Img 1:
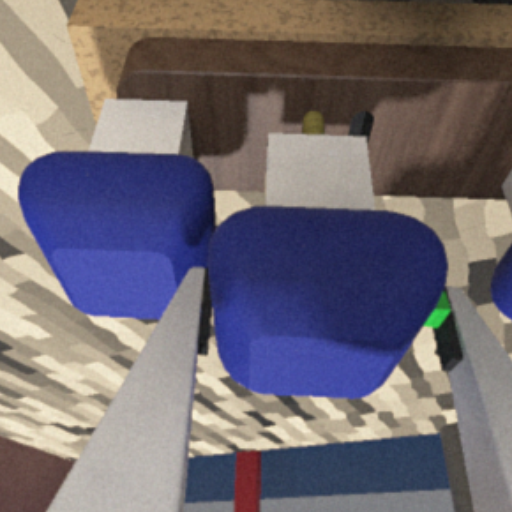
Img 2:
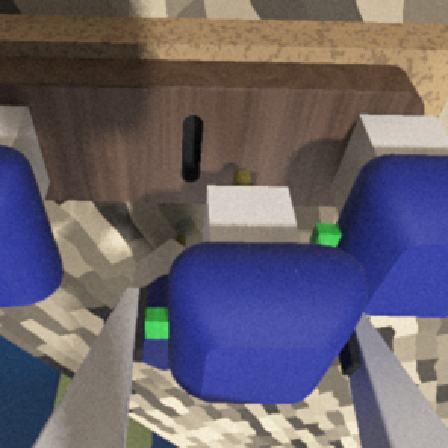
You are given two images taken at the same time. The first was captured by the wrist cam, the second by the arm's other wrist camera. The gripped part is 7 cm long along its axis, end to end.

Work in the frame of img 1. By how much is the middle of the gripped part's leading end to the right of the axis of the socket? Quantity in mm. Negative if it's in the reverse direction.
-14.0
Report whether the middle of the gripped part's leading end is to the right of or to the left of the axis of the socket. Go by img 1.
Left
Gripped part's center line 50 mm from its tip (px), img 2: [251, 314]
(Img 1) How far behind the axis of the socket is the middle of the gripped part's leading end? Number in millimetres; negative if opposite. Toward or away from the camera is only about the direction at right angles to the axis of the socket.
-13.4
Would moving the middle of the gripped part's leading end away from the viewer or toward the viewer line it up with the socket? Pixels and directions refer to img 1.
Away
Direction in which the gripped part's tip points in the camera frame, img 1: [0.05, -0.84, 0.54]
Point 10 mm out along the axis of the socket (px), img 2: [191, 169]
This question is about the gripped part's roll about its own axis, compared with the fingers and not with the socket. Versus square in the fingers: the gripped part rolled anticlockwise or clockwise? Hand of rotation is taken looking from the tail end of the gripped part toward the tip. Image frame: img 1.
Anticlockwise
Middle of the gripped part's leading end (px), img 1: [309, 146]
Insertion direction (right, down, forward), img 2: [0.02, -0.81, 0.58]
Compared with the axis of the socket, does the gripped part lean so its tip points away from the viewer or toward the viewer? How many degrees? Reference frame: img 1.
Toward, 1 degree
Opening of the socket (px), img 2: [191, 151]
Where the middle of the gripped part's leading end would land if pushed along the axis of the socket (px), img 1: [307, 119]
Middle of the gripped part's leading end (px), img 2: [237, 197]
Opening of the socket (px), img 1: [356, 147]
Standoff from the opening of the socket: 12.0 mm
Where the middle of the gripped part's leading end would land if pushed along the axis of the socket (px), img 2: [235, 175]
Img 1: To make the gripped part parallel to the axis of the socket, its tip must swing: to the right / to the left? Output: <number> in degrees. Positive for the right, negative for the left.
-1
